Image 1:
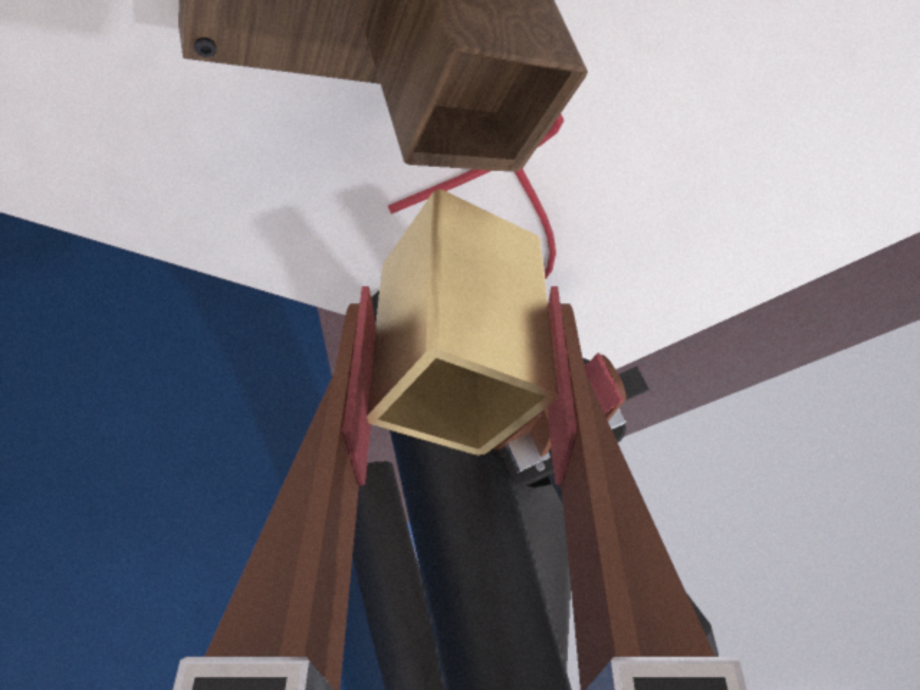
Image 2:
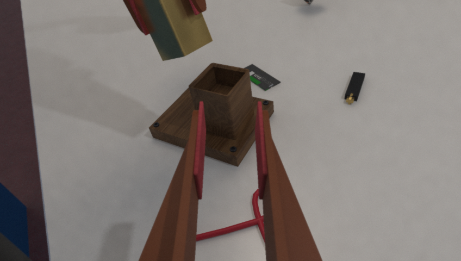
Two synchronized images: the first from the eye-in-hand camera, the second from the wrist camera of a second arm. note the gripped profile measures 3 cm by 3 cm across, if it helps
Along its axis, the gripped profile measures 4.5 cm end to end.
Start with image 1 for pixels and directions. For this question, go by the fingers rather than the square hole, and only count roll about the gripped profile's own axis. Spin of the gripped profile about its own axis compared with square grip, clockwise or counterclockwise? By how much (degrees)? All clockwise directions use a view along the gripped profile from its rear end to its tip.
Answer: 31 deg clockwise

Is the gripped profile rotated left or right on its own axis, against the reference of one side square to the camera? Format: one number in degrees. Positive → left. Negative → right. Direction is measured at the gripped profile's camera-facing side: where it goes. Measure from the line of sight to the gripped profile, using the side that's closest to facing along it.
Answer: -31

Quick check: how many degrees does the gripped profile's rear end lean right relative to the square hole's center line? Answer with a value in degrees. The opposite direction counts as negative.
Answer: -11

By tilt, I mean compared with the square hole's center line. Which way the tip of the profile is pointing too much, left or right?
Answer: It points too much to the right.

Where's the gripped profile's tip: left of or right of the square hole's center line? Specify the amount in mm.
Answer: 19.1 mm left

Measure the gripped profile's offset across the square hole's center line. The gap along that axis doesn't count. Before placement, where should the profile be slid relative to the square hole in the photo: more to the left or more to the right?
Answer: It should be slid more to the right.

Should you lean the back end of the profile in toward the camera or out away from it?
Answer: away

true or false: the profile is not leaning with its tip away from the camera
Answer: false

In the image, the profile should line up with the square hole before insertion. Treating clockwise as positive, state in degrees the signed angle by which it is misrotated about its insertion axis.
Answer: +9°

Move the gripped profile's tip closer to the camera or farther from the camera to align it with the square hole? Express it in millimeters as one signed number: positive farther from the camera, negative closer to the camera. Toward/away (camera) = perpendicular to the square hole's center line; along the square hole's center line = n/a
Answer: -4.6
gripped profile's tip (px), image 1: (459, 254)
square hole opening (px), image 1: (492, 118)
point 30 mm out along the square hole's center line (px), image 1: (528, 212)
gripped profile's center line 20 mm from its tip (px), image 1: (459, 314)
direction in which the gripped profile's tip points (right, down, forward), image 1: [0.00, -0.79, 0.62]
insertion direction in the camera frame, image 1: [-0.27, -0.89, 0.37]
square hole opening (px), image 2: (219, 78)
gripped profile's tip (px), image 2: (187, 50)
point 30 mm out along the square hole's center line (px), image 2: (212, 45)
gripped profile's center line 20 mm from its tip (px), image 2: (175, 24)
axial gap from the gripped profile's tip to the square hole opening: 31.6 mm
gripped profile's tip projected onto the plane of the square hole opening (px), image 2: (196, 85)
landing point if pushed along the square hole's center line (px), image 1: (428, 155)

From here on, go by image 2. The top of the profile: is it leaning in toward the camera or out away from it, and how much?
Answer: Out away from the camera, 19 degrees

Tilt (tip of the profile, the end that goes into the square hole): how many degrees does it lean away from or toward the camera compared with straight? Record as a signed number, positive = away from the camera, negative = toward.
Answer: -19°
